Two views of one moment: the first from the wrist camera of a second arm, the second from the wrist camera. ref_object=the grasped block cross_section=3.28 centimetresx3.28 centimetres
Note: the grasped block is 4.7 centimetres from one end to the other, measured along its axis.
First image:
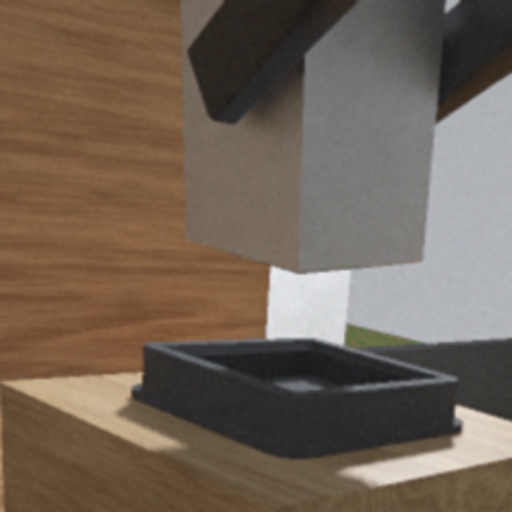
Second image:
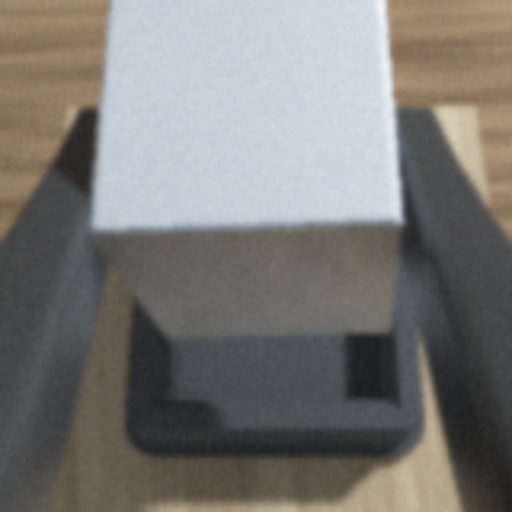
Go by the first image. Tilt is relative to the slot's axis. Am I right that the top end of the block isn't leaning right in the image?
Yes
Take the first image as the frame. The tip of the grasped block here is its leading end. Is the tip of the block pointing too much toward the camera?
No
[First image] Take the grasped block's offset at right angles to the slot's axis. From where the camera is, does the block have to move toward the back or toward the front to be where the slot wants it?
front
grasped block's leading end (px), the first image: (306, 252)
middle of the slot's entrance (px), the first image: (304, 361)
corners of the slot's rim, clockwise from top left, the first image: (174, 347), (311, 341), (430, 376), (296, 388)
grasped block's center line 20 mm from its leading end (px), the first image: (309, 143)
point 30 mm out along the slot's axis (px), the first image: (317, 207)
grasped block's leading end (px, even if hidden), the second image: (276, 229)
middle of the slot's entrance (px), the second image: (274, 288)
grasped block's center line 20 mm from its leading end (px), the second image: (265, 180)
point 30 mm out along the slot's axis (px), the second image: (278, 220)
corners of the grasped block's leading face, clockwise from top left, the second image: (179, 140), (373, 132), (386, 329), (171, 335)
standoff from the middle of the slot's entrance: 21.4 mm
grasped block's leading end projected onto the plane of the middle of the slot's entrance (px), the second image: (274, 276)
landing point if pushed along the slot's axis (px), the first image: (297, 359)
